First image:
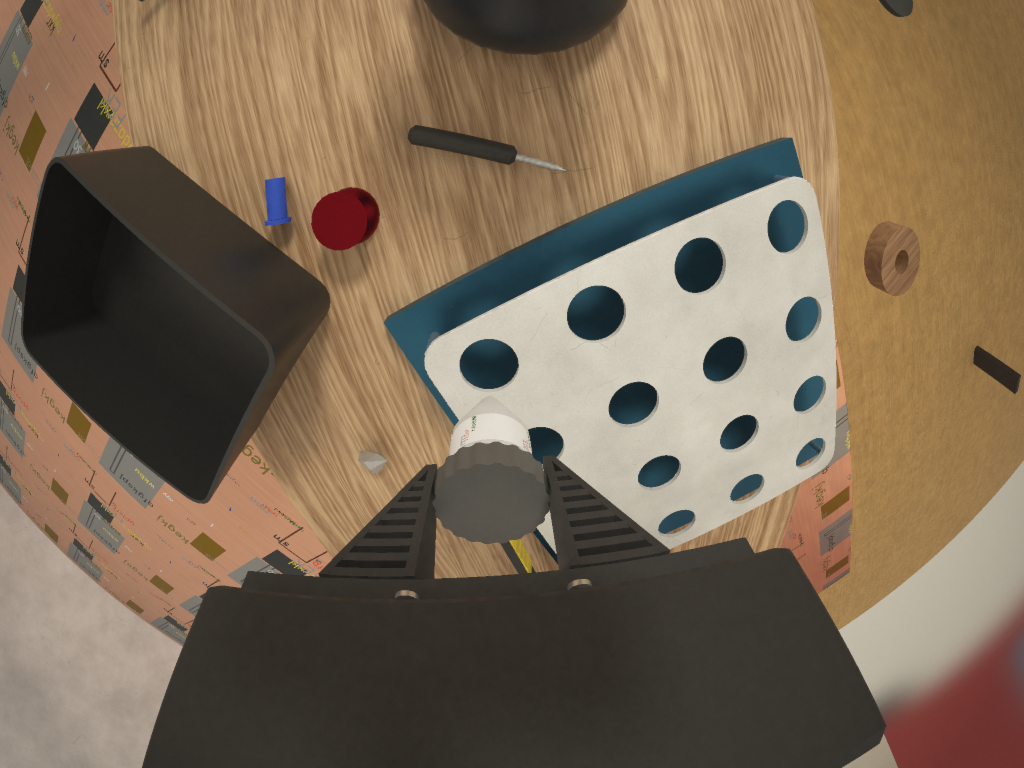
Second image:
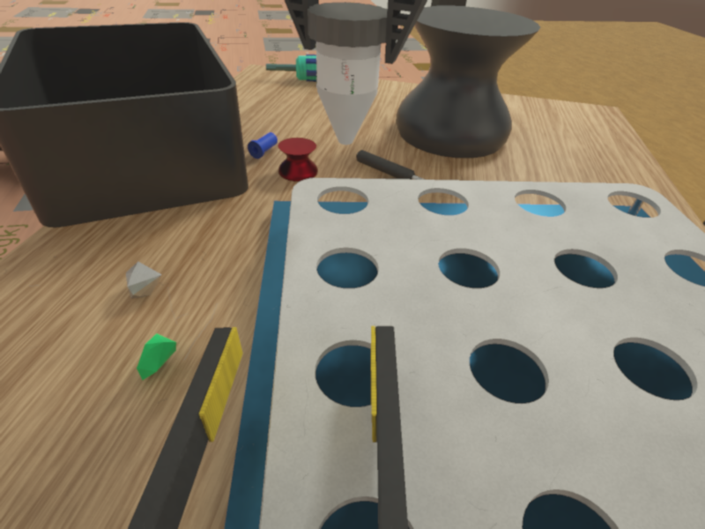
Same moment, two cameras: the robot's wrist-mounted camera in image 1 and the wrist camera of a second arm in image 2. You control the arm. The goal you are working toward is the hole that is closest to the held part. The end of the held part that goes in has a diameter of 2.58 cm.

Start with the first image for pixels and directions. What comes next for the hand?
It's lined up and straight, so slide it straight in.
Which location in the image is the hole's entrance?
(488, 366)
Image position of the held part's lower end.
(489, 403)
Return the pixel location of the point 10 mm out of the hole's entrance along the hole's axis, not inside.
(489, 377)
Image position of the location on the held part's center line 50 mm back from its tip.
(491, 498)
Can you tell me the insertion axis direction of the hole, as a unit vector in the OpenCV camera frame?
[-0.06, -0.49, 0.87]
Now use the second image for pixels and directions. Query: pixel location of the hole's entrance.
(342, 199)
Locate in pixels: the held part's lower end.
(345, 141)
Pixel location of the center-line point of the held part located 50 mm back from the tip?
(349, 20)
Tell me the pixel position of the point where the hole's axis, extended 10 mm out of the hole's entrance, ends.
(343, 182)
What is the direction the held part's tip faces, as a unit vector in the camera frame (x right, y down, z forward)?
[-0.04, 0.75, 0.66]
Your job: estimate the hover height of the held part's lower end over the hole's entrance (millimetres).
31.3 mm
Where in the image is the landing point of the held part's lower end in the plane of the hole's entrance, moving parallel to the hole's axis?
(343, 199)
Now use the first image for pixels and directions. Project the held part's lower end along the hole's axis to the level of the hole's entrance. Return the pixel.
(488, 366)
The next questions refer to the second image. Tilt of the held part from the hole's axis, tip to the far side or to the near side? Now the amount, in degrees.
0 degrees
